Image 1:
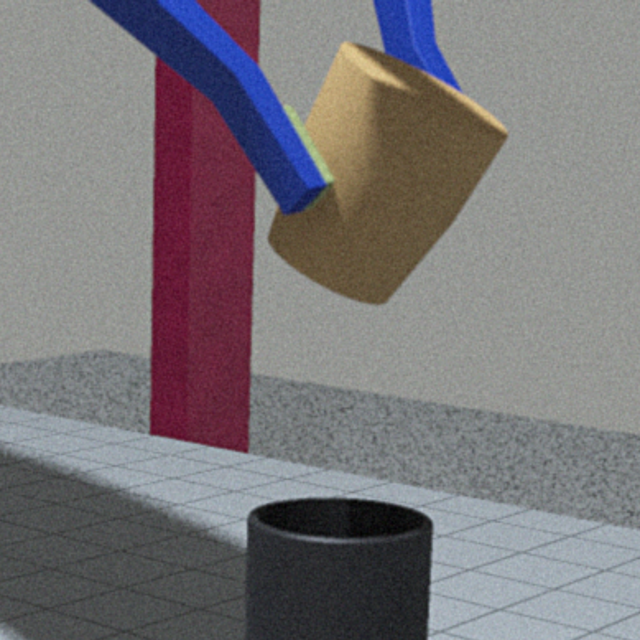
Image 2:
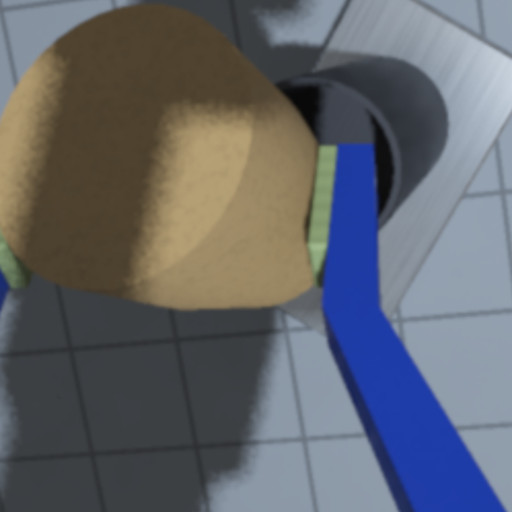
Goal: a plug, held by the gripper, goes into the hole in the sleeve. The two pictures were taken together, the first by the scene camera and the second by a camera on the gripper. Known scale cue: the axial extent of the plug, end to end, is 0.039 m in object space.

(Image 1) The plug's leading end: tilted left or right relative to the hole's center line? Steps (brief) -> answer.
Leading end at (328, 267)
30 mm back along its center line: (401, 132)
If it were straight, that would be at (333, 111)
The difference has a component of 68.7 px right
At about 5.24 px/mm, that's 68.7 / 5.24 = 13.1 mm
Its tail end leans asin(13.1 / 30) = 26° that way, so its leading end points left
Answer: Left

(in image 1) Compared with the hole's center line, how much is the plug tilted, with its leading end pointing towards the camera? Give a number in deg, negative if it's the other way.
-12

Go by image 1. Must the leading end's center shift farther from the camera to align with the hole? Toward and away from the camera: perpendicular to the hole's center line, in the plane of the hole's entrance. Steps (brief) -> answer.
Image 1: leading end at (328, 267), hole at (340, 517)
Image 2: leading end at (266, 221), hole at (312, 168)
Let g be the gap along the axis, d the offset away from image 1's camera, and s the offset to the right in image 1
s ≈ -4.2 mm
In image 1 it looks 48.8 mm out along the axis: 0.97 g + 0.23 d = 48.8
In image 2 it looks 10.5 mm out along the axis: 0.31 g + 0.93 d + 0.2 s = 10.5
Solving: g = 51.5 mm, d = -5.0 mm
Answer: Yes

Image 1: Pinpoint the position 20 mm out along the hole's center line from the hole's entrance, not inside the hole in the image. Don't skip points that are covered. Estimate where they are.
(343, 421)

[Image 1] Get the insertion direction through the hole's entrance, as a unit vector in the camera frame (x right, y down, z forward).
[-0.03, 0.98, 0.21]

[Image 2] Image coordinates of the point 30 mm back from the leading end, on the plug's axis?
(158, 164)

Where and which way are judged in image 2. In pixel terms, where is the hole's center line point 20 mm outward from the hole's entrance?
(284, 185)

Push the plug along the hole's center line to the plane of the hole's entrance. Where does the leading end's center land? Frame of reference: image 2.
(342, 166)

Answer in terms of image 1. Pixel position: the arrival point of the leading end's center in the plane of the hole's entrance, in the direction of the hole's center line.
(319, 522)
